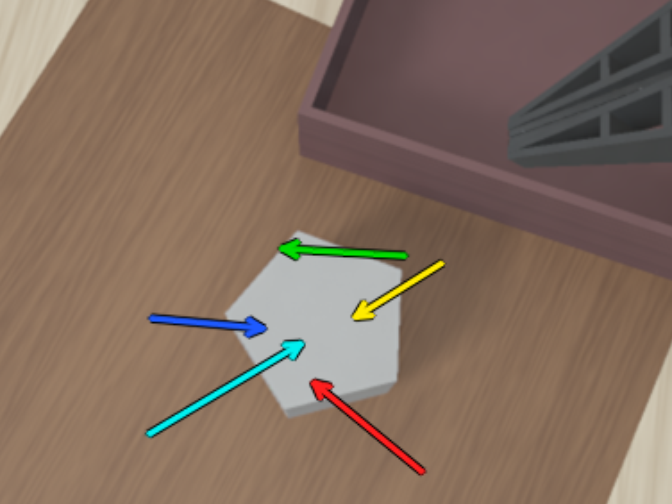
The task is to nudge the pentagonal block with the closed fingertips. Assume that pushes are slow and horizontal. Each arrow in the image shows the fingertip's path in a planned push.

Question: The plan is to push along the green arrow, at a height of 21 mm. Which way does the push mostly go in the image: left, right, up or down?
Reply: left

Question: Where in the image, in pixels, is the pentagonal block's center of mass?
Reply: [320, 329]

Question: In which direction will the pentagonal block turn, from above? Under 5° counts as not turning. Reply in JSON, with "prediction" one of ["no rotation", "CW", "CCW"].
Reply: {"prediction": "CCW"}
